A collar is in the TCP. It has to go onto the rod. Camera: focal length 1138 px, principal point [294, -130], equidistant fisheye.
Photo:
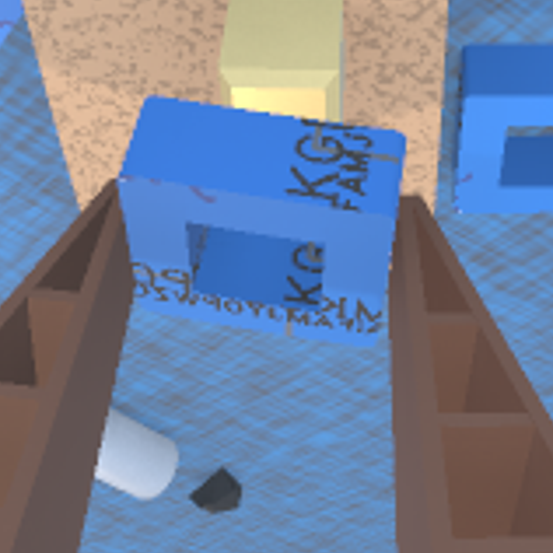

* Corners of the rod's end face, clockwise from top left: [231, 87], [324, 89], [326, 150], [238, 148]
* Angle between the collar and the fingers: 22°
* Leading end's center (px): [273, 189]
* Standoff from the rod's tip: 13 mm
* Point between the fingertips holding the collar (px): [263, 238]
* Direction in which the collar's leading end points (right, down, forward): [0.17, -0.61, 0.77]
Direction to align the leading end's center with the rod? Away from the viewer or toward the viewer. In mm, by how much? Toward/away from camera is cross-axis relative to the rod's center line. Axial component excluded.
1 mm toward
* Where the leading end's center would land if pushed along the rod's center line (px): [280, 124]
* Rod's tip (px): [280, 120]
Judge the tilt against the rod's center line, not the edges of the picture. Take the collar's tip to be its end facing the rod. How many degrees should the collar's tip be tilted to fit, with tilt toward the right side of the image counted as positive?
-6°
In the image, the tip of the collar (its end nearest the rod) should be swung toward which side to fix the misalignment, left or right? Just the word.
left
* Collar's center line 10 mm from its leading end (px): [260, 247]
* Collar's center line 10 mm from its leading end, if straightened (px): [267, 246]
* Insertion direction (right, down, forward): [0.07, -0.58, 0.81]
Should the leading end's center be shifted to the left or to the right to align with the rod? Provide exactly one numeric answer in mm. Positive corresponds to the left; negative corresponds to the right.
0
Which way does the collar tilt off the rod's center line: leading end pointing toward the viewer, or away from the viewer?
Toward
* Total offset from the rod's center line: 1 mm
